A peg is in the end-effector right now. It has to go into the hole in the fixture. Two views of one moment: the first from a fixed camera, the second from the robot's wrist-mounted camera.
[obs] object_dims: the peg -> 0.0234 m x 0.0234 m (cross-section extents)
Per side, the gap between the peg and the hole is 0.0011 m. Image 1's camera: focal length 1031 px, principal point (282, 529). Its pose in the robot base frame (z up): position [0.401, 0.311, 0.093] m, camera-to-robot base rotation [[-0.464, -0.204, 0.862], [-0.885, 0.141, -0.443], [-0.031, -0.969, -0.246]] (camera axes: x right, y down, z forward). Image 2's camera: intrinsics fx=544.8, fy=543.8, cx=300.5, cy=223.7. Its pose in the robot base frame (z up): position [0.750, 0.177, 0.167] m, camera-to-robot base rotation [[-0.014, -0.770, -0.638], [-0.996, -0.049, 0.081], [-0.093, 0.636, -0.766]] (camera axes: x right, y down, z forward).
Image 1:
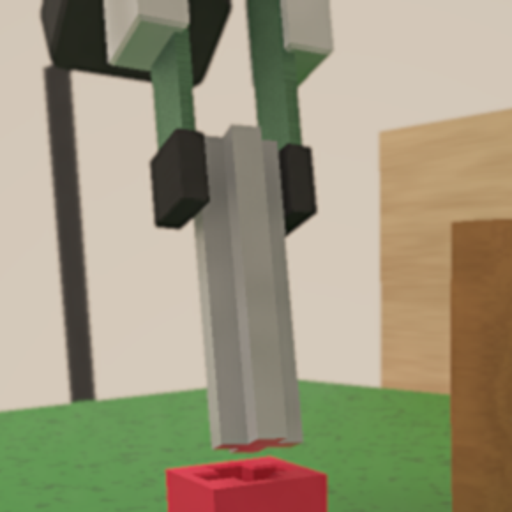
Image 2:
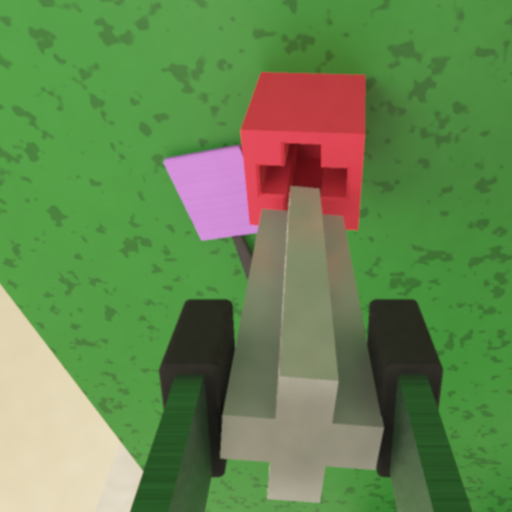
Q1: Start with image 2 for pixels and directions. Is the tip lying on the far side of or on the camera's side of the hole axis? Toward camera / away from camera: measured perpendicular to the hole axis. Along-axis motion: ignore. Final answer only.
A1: far side
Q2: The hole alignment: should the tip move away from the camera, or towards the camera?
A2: towards
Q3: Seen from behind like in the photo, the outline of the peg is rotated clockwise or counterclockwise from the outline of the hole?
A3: clockwise
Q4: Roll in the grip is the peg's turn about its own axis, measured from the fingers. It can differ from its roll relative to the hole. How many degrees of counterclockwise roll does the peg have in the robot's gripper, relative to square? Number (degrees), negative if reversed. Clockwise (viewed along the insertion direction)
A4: -5.7
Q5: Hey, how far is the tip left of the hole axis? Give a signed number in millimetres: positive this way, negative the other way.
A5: -1.3
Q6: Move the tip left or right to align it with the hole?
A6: left
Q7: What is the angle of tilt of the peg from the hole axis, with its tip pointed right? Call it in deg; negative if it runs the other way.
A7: -3.0
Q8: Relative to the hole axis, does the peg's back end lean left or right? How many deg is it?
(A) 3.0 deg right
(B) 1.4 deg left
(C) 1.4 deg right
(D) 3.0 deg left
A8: A
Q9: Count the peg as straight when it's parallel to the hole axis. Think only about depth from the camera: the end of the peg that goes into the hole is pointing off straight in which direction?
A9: Away from the camera
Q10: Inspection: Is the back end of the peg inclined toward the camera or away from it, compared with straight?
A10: The back end is inclined 17.9° toward the camera.
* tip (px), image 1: (257, 445)
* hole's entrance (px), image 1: (244, 471)
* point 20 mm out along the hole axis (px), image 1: (241, 400)
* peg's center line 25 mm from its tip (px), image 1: (250, 355)
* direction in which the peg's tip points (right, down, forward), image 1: [0.09, 0.99, -0.06]
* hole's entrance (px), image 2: (302, 183)
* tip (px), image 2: (300, 225)
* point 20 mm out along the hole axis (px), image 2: (295, 226)
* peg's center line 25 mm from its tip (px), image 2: (300, 263)
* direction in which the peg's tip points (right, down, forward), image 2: [0.00, -0.38, 0.93]
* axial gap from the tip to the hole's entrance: 8.5 mm
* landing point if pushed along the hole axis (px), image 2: (303, 207)
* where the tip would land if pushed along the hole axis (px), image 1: (258, 476)
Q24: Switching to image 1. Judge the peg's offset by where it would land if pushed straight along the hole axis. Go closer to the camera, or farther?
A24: Farther.
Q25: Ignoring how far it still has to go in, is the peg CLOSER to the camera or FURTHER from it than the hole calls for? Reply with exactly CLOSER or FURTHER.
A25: CLOSER
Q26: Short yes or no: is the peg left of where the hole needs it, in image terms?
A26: No
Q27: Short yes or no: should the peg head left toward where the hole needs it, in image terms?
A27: Yes
